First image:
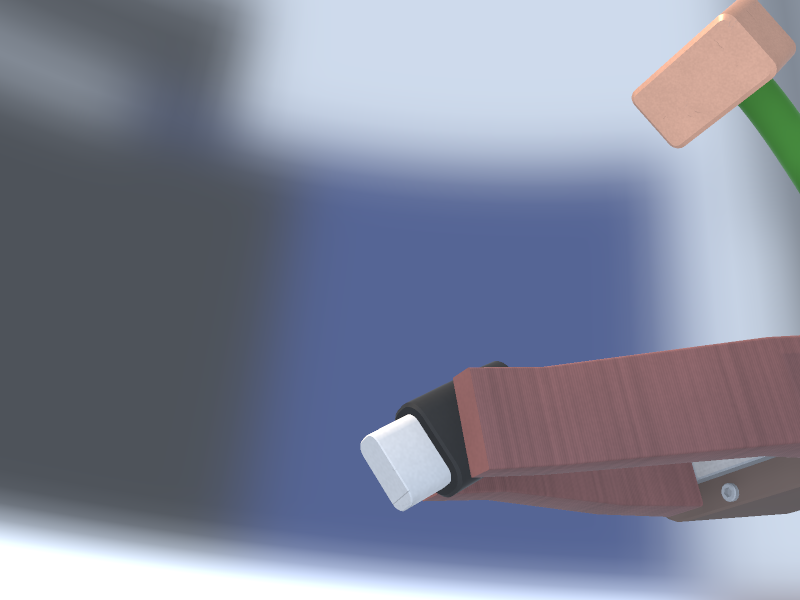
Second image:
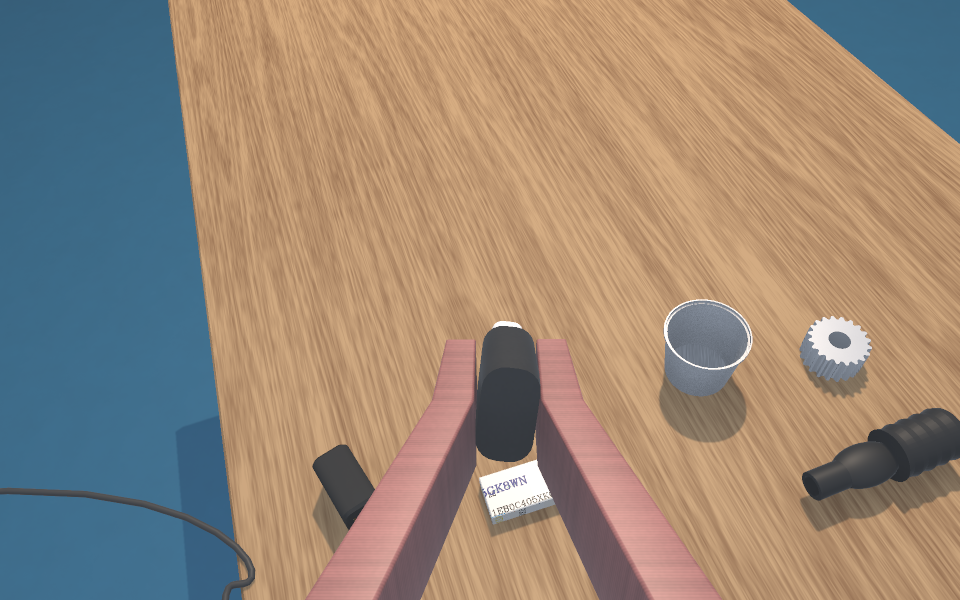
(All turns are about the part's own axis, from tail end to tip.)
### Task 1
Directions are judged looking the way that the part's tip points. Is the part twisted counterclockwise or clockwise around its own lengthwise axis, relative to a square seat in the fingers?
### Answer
Clockwise

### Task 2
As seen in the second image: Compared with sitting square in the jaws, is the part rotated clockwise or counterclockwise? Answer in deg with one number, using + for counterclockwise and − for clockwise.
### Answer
-7

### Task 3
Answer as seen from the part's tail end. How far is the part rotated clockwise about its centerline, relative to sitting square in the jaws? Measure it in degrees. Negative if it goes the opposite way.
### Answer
7

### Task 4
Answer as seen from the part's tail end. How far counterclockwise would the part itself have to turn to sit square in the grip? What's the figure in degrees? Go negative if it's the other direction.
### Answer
7
